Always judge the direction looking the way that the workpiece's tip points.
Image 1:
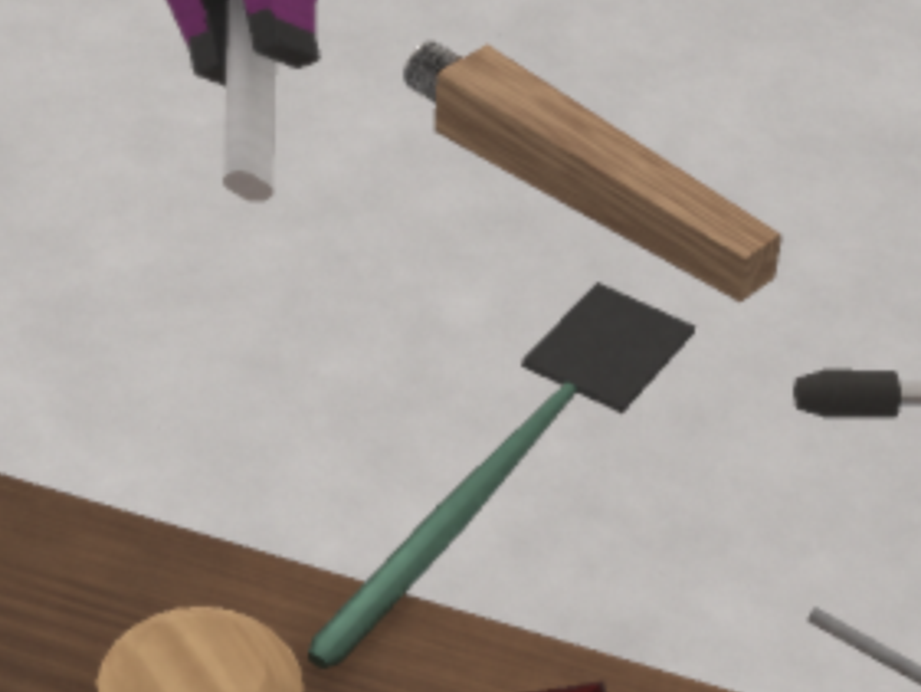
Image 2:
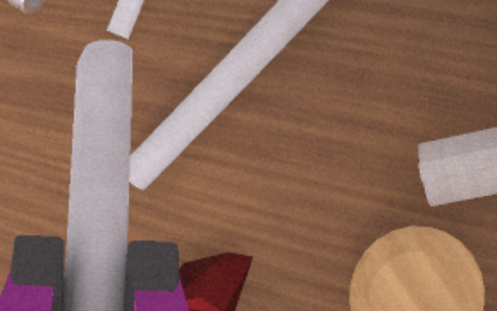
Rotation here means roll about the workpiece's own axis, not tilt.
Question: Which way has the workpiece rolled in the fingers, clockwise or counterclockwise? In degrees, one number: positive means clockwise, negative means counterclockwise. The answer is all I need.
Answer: 14
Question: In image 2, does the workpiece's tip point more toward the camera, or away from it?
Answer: away
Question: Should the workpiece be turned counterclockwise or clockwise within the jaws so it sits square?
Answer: counterclockwise
